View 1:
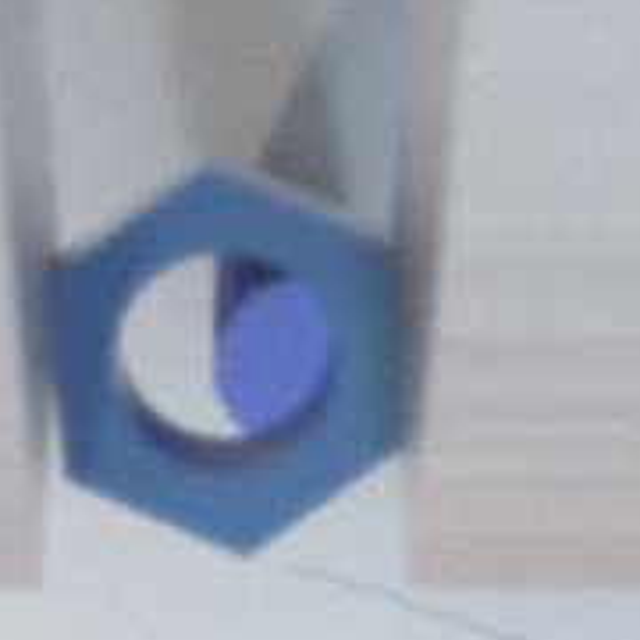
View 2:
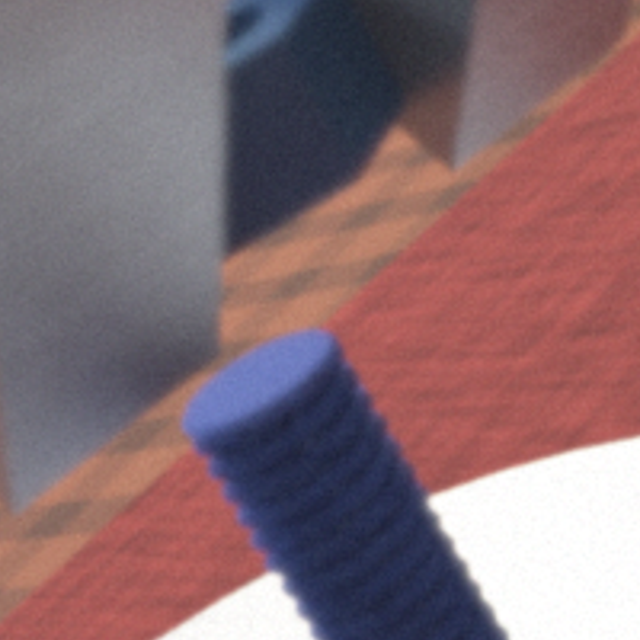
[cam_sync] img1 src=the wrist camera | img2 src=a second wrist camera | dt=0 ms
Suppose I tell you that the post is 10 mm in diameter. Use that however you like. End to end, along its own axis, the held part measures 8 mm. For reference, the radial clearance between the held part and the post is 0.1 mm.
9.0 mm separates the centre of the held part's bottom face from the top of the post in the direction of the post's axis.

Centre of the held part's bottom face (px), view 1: (225,334)
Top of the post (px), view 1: (305,365)
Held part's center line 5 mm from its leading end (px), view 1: (225,351)
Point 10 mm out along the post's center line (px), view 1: (311,401)
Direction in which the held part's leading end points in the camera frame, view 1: [0.00, -0.20, 0.98]
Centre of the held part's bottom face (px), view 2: (259,194)
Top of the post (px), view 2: (256,378)
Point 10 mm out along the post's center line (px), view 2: (164,223)
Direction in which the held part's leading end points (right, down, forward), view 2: [0.49, 0.84, 0.23]
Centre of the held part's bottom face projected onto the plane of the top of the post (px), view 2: (342,335)
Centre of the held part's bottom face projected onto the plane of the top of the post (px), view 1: (225,305)
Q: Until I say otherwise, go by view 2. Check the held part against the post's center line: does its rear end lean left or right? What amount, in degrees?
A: 0°
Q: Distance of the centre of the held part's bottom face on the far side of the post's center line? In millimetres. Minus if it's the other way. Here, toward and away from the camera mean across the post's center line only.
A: -1.2
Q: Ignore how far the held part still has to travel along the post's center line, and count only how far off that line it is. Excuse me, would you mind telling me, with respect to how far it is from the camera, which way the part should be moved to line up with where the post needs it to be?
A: Farther from the camera
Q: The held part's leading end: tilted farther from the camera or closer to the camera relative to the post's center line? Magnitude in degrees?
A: 0°
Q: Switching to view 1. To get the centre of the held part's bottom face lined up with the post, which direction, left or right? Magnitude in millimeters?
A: 4.2 mm right
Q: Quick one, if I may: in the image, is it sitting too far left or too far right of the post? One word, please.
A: left
